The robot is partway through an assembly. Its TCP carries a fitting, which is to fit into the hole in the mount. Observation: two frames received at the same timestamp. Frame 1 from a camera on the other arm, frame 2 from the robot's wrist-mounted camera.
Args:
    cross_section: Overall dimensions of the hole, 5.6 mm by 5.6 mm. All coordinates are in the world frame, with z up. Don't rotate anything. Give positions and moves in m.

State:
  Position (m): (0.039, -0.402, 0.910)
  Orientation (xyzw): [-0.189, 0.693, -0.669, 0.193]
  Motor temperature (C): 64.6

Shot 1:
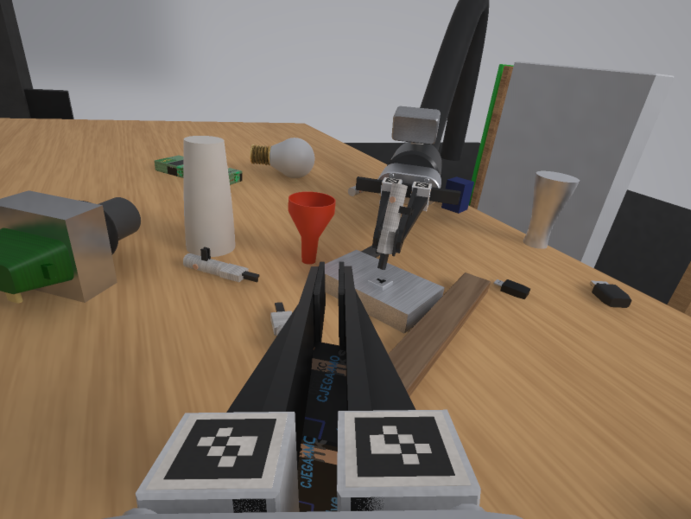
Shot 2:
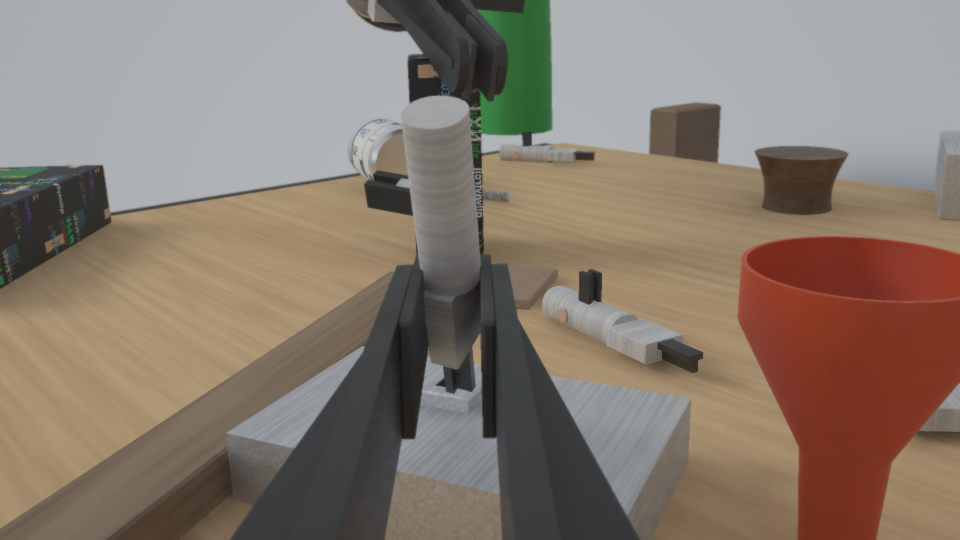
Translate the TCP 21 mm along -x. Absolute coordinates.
(0.018, -0.402, 0.910)
